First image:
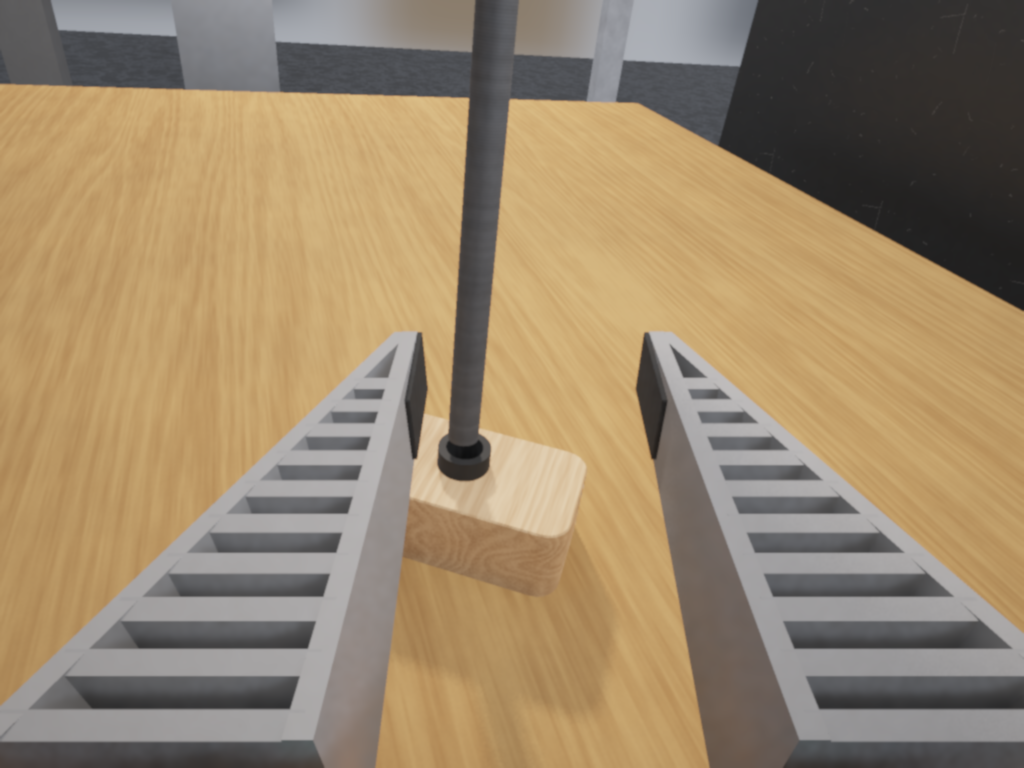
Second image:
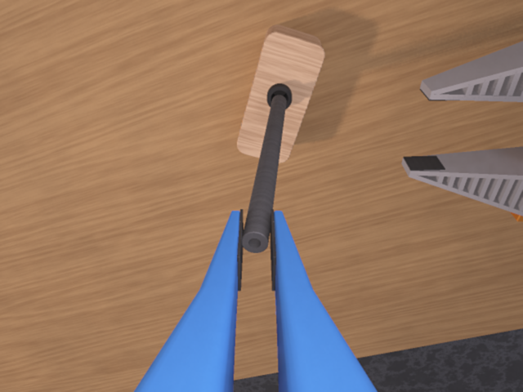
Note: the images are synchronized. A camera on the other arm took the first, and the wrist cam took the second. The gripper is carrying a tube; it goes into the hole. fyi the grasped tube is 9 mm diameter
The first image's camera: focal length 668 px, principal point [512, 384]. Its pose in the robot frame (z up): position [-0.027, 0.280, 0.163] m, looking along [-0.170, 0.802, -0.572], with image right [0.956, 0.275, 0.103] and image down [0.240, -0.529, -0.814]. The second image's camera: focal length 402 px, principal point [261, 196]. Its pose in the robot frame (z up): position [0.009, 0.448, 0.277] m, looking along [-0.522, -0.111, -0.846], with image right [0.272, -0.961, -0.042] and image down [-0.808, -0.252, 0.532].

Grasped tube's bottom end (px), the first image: [463, 436]
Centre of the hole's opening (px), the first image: [464, 446]
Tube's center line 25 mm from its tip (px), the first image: [468, 363]
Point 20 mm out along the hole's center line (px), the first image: [469, 392]
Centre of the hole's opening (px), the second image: [279, 99]
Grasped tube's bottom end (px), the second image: [279, 102]
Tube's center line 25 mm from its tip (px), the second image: [276, 116]
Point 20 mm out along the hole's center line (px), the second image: [279, 110]
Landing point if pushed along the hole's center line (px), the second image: [279, 100]
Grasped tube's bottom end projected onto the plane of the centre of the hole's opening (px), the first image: [462, 446]
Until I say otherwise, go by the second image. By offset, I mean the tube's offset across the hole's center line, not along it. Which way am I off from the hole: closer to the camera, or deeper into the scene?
Deeper into the scene.
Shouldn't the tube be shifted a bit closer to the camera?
Yes
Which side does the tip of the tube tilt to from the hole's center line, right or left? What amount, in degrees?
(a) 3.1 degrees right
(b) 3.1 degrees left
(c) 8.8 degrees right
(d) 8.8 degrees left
a
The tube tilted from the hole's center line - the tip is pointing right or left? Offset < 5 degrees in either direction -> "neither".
neither
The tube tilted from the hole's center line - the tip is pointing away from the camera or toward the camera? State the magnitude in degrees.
Toward, 0.1 degrees
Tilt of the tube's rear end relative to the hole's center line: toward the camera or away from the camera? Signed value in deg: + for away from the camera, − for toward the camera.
0.1
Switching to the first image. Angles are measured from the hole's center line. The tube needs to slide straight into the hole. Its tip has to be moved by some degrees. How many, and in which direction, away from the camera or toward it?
3.1 degrees, away from the camera.
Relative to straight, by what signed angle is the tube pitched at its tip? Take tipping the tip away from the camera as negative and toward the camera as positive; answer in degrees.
+3.1°
